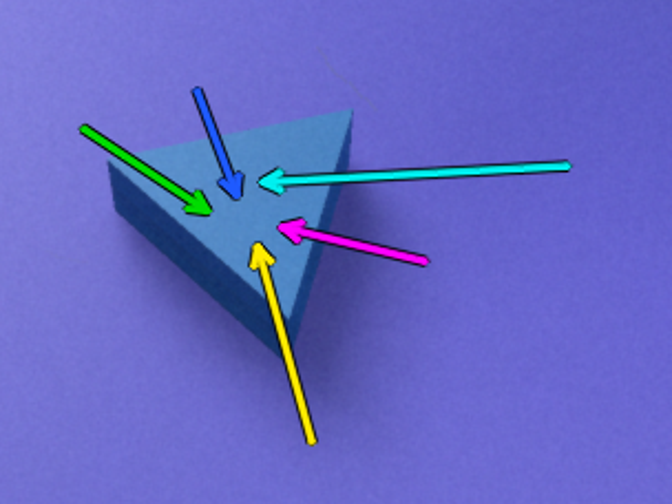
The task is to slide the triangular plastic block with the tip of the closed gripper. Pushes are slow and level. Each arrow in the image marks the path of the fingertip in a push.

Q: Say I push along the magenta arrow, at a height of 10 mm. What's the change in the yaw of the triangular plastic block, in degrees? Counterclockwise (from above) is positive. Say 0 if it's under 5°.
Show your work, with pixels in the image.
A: The push goes from [424, 261] to [282, 227].
In the image, it goes mostly left.
The center of mass is at [250, 218].
The push's line passes through the center of mass.
Pushing left, through the center of mass, slides it with almost no turn.
Answer: 0
